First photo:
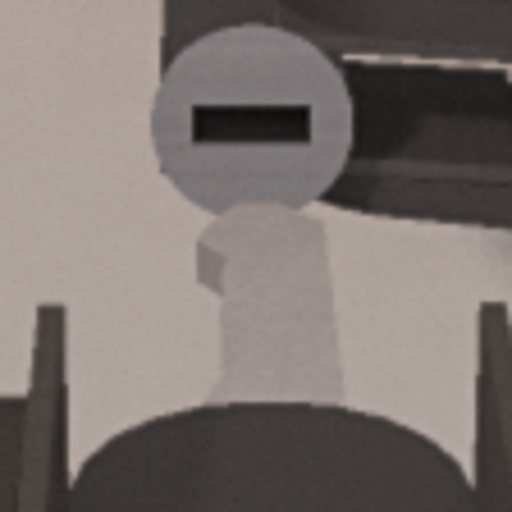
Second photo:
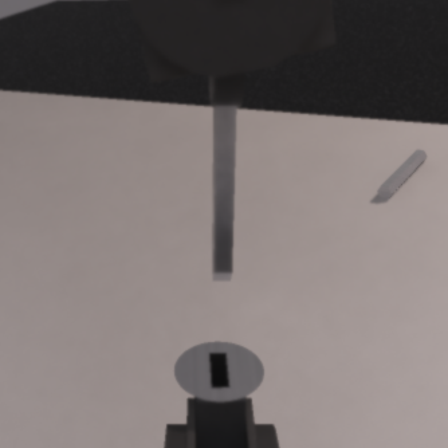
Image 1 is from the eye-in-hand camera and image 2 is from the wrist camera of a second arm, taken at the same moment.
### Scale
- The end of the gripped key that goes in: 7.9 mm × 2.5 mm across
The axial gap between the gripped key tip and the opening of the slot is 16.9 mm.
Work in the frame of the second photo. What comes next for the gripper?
It's lined up and straight, so push it straight in.
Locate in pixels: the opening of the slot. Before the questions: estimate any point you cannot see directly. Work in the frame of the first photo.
(251, 123)
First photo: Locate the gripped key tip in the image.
(257, 222)
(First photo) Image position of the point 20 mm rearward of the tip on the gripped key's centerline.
(264, 376)
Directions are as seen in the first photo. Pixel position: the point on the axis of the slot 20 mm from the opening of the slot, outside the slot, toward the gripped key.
(258, 244)
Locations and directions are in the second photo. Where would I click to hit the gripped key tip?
(221, 276)
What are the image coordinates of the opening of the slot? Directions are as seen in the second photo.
(219, 369)
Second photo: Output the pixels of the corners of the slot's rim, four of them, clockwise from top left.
(209, 353), (226, 352), (229, 388), (211, 388)
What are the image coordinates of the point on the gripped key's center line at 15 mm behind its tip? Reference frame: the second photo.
(222, 181)
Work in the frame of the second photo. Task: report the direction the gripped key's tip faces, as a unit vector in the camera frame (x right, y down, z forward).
[0.00, 0.92, 0.40]
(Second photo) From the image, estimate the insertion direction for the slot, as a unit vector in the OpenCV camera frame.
[0.00, 0.92, 0.40]
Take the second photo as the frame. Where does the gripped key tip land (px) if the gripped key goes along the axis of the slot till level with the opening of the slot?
(219, 369)
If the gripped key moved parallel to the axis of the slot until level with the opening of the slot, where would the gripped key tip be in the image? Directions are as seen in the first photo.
(251, 122)
